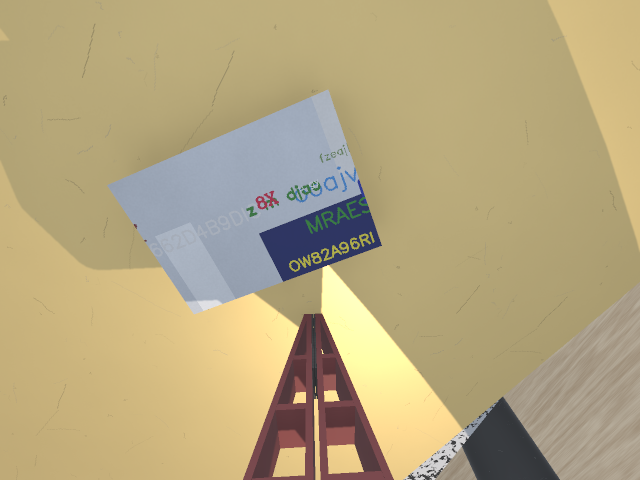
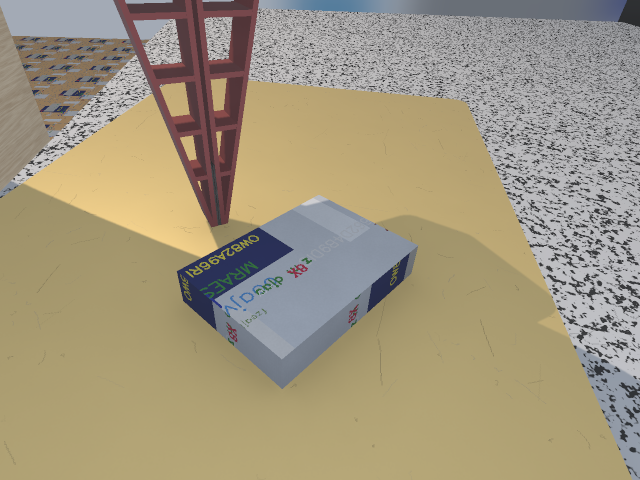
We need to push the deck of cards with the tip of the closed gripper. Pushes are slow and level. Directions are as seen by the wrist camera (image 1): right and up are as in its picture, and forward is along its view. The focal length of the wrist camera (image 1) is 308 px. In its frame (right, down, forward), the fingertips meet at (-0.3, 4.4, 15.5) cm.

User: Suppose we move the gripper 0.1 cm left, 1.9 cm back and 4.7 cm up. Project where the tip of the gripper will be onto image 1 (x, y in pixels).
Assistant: (311, 233)

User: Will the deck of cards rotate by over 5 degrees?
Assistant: Yes

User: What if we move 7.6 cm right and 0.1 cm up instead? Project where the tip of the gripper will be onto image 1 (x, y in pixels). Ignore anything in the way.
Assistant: (464, 325)
